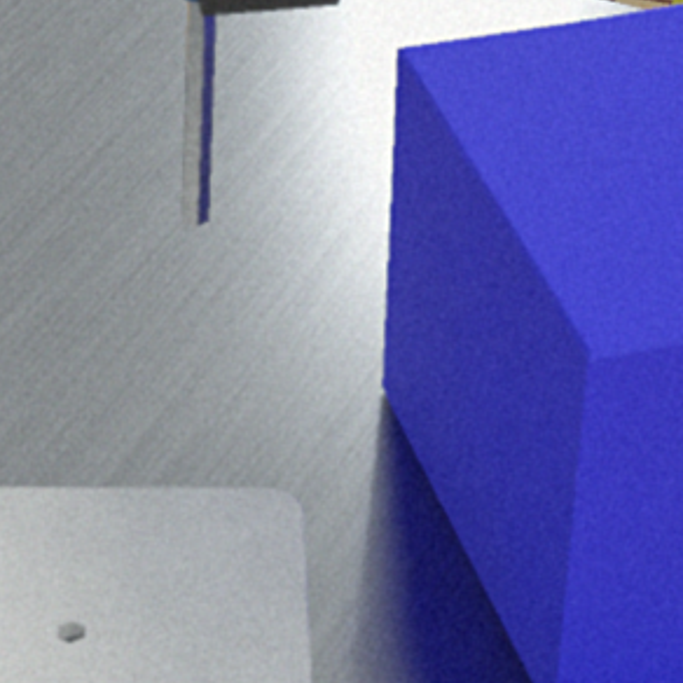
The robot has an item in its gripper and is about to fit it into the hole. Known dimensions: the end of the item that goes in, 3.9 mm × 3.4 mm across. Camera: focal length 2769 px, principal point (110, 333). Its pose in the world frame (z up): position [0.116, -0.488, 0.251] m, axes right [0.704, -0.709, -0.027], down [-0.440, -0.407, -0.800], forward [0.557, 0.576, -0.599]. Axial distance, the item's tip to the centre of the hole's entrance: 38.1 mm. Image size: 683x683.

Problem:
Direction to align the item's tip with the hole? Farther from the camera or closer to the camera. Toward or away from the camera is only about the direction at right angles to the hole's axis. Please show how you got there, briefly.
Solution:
Lower end at (195, 218), hole at (70, 631)
Gap along the axis ≈ 38.1 mm
Pushed straight in, it lands at (197, 447)
Its miss has a component of 181.0 px farther from the camera
Scale that way ≈ 4.96 px/mm
Offset = 181.0 / 4.96 = 36.5 mm
Final answer: Closer

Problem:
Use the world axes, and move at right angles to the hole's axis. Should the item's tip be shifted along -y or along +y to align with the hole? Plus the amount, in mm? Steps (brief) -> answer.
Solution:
Move right ≈ -17.5 mm, along [0.71, -0.70, 0.00]
Move farther from the camera ≈ -36.5 mm, along [0.70, 0.71, 0.00]
y: -17.5 × -0.7 + -36.5 × 0.71 = -13.7 mm
Final answer: 13.7 mm -y

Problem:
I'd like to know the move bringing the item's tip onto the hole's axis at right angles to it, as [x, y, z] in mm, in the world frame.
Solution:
[-38.1, -13.7, 0.0]

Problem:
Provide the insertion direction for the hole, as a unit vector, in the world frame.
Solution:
[0.00, 0.00, -1.00]

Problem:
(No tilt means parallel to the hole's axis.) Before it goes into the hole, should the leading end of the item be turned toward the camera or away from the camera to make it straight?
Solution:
toward

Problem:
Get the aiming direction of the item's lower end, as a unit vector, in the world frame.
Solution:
[0.01, 0.05, -1.00]

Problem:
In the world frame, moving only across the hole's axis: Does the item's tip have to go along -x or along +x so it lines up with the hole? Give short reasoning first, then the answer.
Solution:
Move right ≈ -17.5 mm, along [0.71, -0.70, 0.00]
Move farther from the camera ≈ -36.5 mm, along [0.70, 0.71, 0.00]
x: -17.5 × 0.71 + -36.5 × 0.7 = -38.0 mm
Final answer: -x

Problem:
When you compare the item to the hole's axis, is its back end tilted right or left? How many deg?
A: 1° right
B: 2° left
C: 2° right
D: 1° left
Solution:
C

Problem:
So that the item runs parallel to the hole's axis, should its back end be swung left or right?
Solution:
Left
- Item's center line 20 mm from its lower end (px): (199, 90)
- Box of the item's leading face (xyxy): [181, 210, 209, 227]
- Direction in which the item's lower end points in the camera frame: [-0.01, 0.78, 0.63]
